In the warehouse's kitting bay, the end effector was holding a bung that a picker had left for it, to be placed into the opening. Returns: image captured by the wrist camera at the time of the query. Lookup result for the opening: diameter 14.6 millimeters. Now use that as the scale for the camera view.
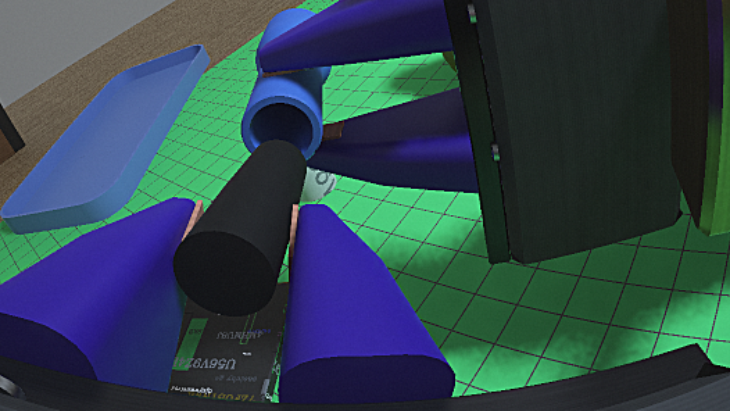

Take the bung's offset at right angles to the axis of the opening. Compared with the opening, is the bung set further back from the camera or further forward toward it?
Further back

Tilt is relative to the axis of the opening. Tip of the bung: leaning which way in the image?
Right

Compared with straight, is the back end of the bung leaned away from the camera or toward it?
Toward the camera
